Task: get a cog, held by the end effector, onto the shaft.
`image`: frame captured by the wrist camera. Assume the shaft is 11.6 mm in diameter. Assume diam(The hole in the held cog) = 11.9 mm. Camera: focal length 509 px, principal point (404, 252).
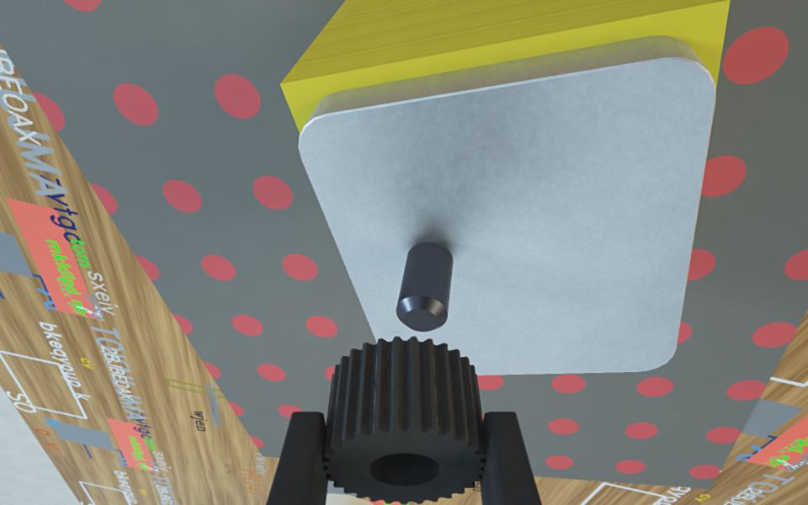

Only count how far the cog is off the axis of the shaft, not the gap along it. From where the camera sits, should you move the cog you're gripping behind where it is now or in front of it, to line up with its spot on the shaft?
Behind
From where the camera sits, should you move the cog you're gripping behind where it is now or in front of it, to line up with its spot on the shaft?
Behind
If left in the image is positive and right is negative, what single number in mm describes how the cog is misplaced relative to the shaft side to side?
+1 mm
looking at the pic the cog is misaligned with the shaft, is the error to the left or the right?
to the left
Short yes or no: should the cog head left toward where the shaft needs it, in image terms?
No
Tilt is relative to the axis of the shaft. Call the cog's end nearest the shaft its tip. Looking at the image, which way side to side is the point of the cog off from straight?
Left
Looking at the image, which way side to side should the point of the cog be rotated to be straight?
Right
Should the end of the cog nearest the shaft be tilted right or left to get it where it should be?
right
